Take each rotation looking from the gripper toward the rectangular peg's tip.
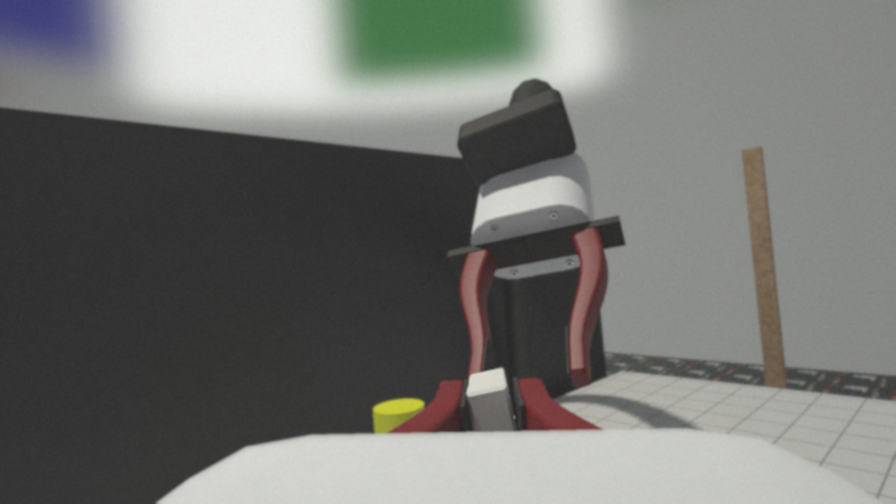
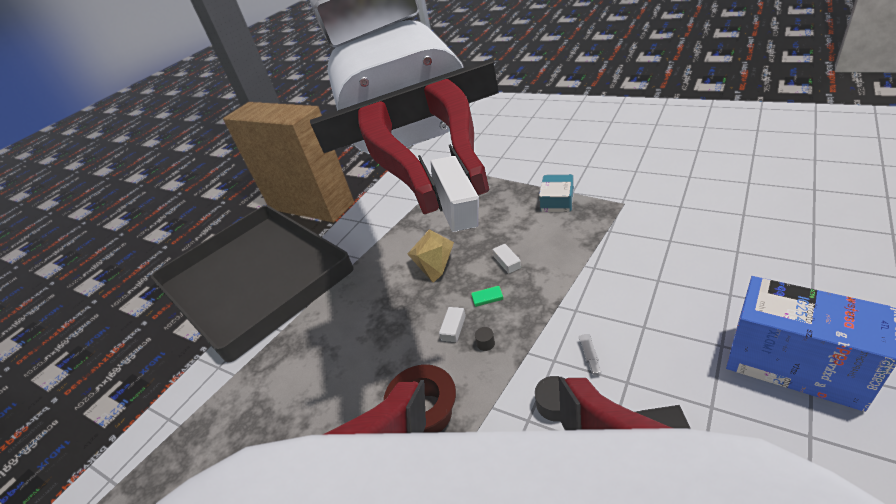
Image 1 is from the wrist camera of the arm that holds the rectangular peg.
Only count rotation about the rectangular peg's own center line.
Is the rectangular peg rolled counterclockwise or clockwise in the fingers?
counterclockwise
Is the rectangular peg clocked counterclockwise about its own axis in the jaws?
yes
